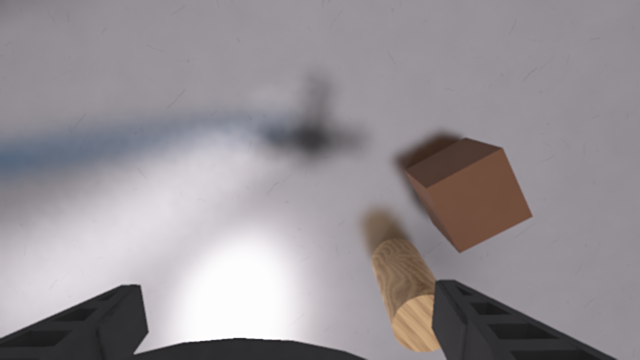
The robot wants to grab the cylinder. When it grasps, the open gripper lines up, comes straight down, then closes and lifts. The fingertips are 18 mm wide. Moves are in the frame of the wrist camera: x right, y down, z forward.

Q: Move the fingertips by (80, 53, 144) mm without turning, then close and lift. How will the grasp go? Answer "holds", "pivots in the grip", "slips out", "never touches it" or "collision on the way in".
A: holds

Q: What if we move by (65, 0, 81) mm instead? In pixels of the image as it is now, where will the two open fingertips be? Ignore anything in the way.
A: (335, 252) and (497, 250)

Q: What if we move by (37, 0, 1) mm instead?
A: (260, 306) and (543, 302)
